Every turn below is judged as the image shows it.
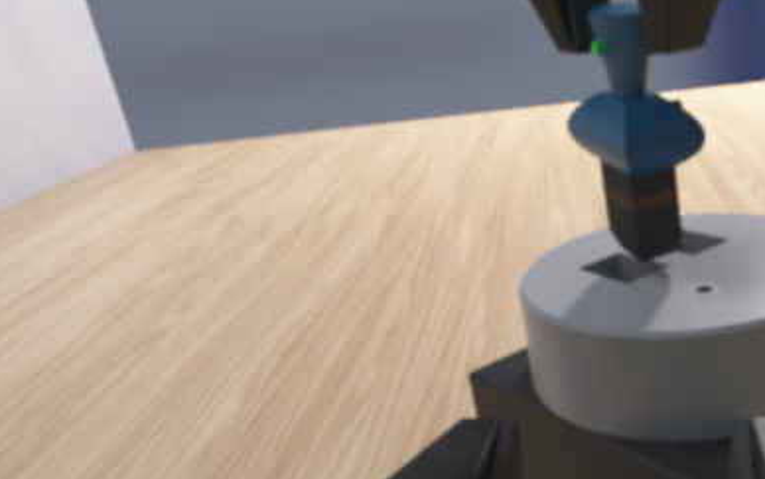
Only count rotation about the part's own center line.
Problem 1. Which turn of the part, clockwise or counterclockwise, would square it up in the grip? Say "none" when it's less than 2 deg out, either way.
counterclockwise
